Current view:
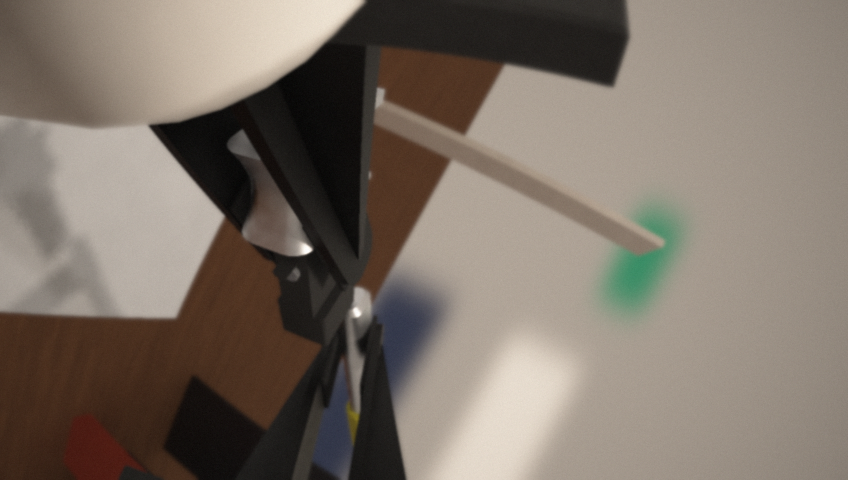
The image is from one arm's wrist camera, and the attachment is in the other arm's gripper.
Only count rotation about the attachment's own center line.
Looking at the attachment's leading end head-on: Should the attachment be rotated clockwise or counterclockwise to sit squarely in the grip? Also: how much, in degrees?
0°
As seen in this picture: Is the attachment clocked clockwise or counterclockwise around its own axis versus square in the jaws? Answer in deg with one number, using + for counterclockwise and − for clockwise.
0
